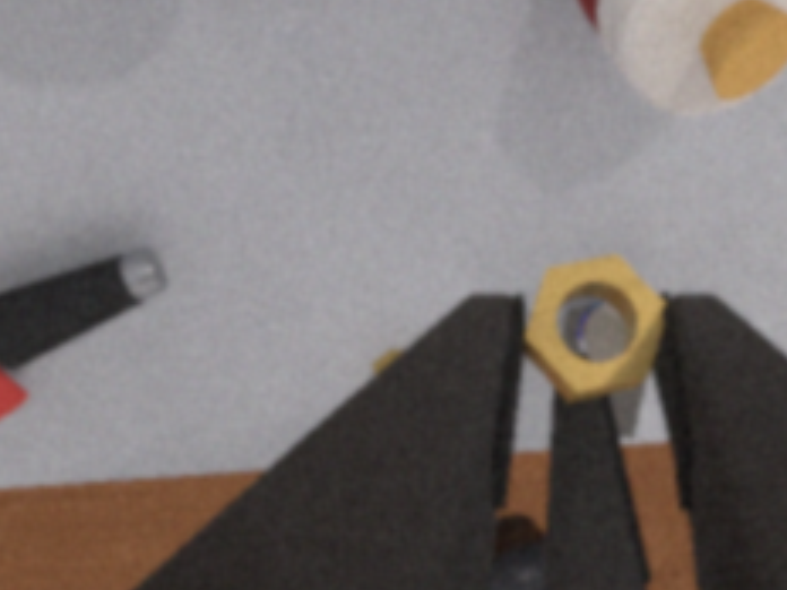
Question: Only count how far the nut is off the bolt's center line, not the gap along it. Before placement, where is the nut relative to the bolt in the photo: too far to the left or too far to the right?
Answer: It's too far to the left.
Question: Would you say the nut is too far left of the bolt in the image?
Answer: Yes
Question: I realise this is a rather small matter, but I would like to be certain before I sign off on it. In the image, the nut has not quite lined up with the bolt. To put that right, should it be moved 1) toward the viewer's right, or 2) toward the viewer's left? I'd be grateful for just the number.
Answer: 1
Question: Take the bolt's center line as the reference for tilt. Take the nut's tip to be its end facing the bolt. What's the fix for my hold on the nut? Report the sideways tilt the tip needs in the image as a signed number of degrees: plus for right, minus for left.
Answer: 10°
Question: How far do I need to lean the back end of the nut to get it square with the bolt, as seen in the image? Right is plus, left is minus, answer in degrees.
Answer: -10°
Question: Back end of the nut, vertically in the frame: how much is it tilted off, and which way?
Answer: 11°, up
